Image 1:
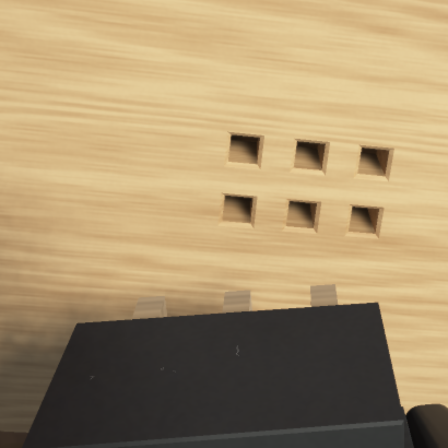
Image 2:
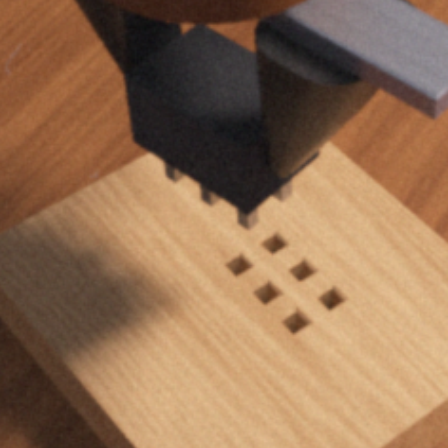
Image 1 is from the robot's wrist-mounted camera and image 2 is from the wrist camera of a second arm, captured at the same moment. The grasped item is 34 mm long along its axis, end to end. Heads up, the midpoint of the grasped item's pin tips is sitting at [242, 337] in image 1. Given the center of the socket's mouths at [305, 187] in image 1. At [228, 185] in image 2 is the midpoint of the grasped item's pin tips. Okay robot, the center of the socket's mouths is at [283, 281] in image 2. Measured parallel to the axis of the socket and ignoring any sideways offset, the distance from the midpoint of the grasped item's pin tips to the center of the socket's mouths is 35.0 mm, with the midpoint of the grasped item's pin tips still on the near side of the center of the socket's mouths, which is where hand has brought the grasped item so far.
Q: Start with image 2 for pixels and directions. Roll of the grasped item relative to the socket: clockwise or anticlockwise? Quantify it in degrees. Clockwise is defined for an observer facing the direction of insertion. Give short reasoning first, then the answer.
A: Across its leading end, its midline runs from [206, 203] to [249, 168]
Matched to the socket, that would run from [202, 200] to [253, 170]
So it's rolled about 10° anticlockwise
Final answer: 10° anticlockwise

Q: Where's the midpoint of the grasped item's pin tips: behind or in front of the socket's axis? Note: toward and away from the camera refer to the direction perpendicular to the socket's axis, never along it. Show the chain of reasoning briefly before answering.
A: Image 2: leading end at [228, 185], socket at [283, 281]
Image 1: leading end at [242, 337], socket at [305, 187]
Let g be the gap along the axis, d the offset away from image 2's camera, and s the offset to the right in image 2
s ≈ -13.5 mm
In image 2 it looks 23.2 mm out along the axis: 0.62 g + 0.78 d + 0.02 s = 23.2
In image 1 it looks 20.2 mm out along the axis: 0.4 g - 0.71 d - 0.57 s = 20.2
Solving: g = 35.1 mm, d = 2.2 mm
Final answer: behind

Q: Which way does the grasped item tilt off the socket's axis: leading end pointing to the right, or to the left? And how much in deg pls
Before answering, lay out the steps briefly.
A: Leading end at [228, 185]
30 mm back along its center line: [221, 95]
If it were straight, that would be at [224, 96]
The difference has a component of 2.7 px to the left
At about 4.42 px/mm, that's 2.7 / 4.42 = 0.6 mm
Its tail end leans asin(0.6 / 30) = 1° that way, so its leading end points to the right
Final answer: 1° right
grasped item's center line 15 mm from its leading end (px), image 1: [236, 408]
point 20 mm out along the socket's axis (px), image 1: [312, 237]
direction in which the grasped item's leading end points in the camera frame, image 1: [-0.07, -0.32, 0.94]
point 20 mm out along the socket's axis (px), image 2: [283, 231]
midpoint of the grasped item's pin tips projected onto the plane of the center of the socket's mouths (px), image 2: [232, 275]
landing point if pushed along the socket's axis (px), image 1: [246, 228]
